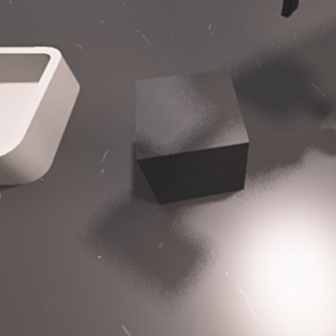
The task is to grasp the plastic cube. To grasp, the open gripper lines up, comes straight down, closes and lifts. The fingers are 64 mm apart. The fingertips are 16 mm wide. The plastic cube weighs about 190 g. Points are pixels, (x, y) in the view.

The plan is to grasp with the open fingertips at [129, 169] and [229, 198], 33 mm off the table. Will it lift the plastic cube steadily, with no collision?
No.
